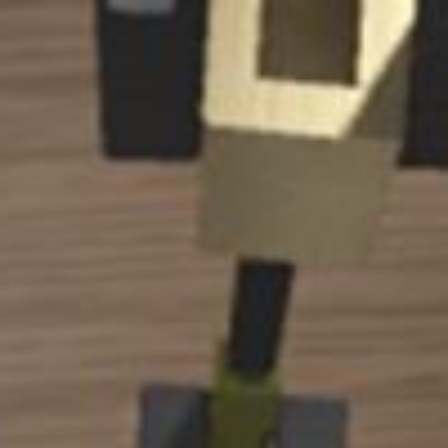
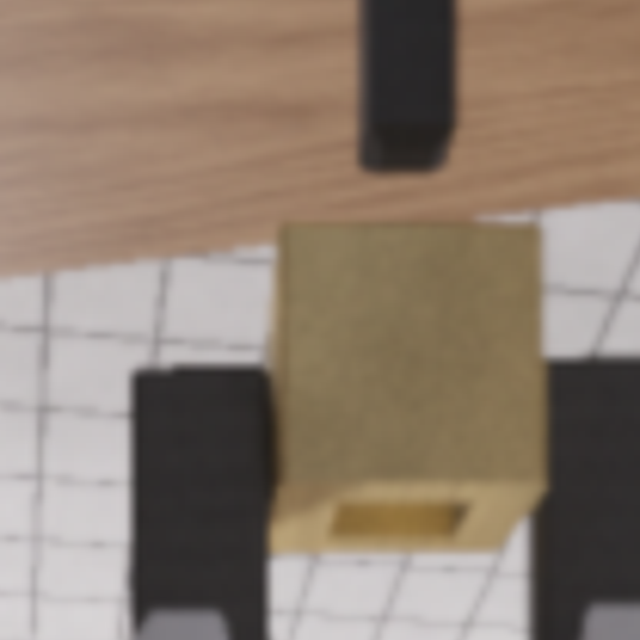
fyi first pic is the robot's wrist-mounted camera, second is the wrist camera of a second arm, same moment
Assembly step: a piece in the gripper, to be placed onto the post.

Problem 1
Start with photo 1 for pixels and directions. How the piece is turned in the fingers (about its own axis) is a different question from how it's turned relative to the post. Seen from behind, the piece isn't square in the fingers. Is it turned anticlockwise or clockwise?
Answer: clockwise

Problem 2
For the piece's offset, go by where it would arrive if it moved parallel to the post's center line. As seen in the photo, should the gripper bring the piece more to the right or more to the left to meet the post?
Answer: It should bring it more to the left.

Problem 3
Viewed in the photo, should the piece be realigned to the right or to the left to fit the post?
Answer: Left

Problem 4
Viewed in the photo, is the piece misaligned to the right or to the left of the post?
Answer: Right
